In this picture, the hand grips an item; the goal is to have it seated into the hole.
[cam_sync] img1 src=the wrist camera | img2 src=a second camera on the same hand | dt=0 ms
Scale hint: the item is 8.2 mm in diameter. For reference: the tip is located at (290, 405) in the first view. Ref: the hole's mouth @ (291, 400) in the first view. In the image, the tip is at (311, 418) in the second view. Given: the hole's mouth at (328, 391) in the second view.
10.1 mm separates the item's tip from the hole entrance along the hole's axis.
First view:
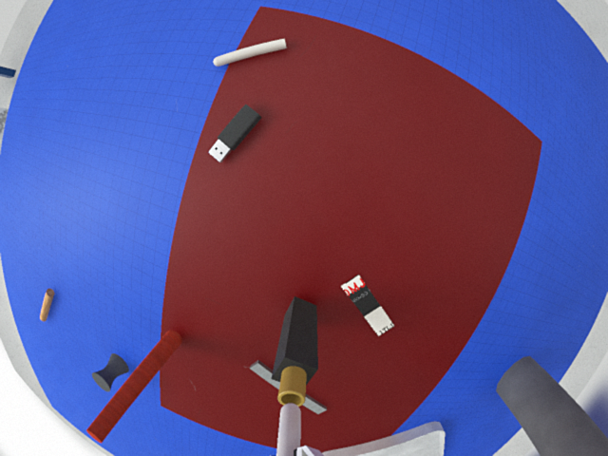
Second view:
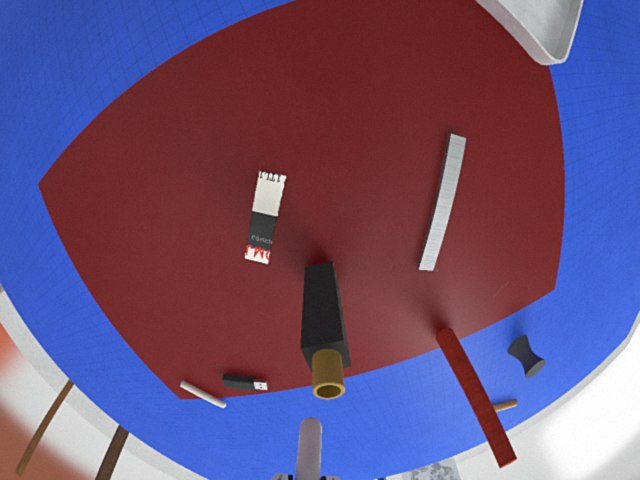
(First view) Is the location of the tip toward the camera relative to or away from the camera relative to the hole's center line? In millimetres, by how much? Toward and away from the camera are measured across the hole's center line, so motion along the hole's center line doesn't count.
Toward, 8.3 mm

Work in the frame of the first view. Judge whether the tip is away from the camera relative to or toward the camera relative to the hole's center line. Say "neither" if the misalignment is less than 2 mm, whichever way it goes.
Toward

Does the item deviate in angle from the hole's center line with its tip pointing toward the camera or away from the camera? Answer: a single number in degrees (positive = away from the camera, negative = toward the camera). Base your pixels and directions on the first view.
2

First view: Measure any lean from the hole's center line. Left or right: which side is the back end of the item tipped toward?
Right

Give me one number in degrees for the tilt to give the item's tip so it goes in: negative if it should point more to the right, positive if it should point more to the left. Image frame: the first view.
-2°
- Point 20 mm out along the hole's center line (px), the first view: (287, 433)
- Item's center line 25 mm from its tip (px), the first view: (288, 453)
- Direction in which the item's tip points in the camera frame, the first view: [0.00, -0.14, 0.99]
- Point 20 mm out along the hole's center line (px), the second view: (331, 435)
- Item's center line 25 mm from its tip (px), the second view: (307, 477)
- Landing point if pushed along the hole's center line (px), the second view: (311, 397)
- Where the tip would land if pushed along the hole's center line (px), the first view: (292, 389)
